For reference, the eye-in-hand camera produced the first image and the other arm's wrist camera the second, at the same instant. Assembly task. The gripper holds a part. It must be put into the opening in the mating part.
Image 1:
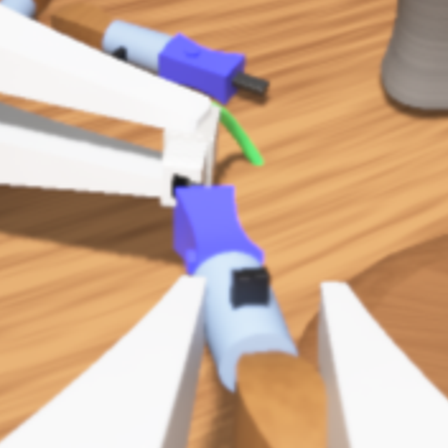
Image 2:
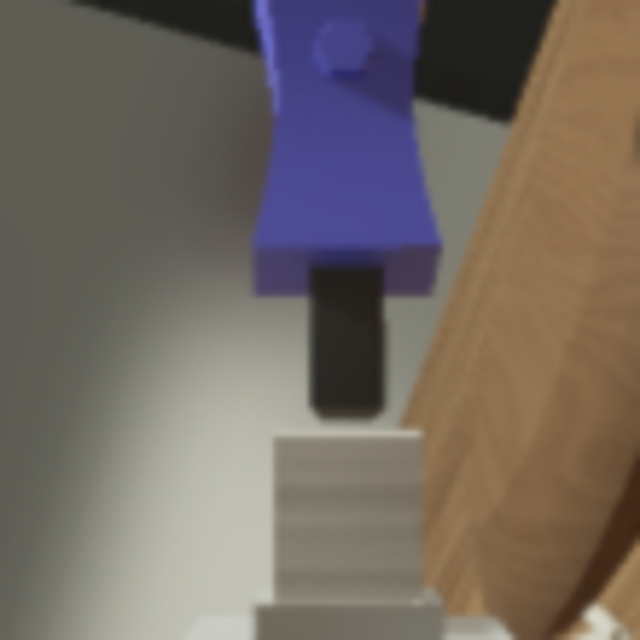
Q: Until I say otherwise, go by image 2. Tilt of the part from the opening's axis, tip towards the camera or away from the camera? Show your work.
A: If it were straight, the part would be seen about 90° from end-on
It's seen about 106° from end-on
Its back end leans 106 - 90 = 16° away from the camera, so its tip points towards the camera
=> towards

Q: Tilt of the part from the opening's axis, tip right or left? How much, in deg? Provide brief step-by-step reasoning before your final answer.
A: Tip at (347, 414)
30 mm back along its center line: (342, 76)
If it were straight, that would be at (347, 47)
The difference has a component of 4.6 px left
At about 11.93 px/mm, that's 4.6 / 11.93 = 0.4 mm
Its back end leans asin(0.4 / 30) = 1° that way, so its tip points right
=> right, 1°

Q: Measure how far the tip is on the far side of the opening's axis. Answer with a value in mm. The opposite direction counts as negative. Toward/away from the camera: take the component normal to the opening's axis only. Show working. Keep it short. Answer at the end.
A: Image 2: tip at (347, 414), opening at (346, 430)
Image 1: tip at (194, 191), opening at (181, 186)
Let g be the gap along the axis, d the offset away from image 2's camera, and s the offset to the right in image 2
s ≈ 0.1 mm
In image 2 it looks 1.3 mm out along the axis: 1.0 g + 0.01 d = 1.3
In image 1 it looks 3.2 mm across the axis (right is positive): 0.99 d + 0.16 s = 3.2
Solving: g = 1.3 mm, d = 3.2 mm
=> 3.2
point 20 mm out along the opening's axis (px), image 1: (169, 230)
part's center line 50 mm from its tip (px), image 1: (240, 317)
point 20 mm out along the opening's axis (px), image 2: (346, 179)
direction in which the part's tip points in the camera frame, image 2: [0.02, 0.85, -0.52]
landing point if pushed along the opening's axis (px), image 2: (347, 430)
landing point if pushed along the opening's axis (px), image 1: (194, 188)
